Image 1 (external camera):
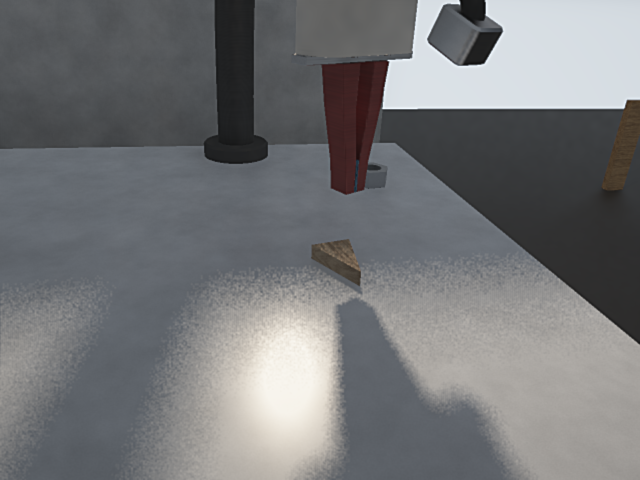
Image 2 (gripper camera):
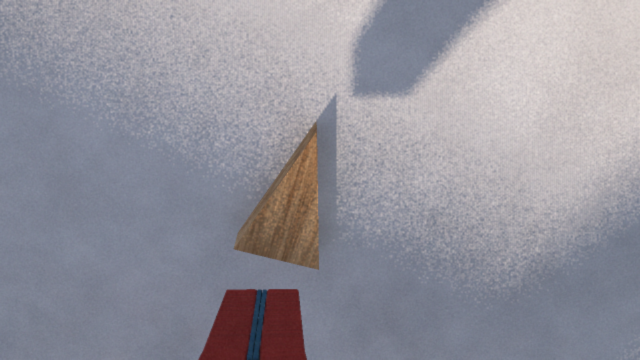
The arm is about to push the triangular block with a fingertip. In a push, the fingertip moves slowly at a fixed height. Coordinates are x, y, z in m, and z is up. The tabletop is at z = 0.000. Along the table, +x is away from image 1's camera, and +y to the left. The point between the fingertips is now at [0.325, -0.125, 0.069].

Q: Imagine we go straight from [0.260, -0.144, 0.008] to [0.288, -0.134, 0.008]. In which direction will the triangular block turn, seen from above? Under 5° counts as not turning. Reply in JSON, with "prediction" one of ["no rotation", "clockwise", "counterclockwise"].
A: {"prediction": "no rotation"}
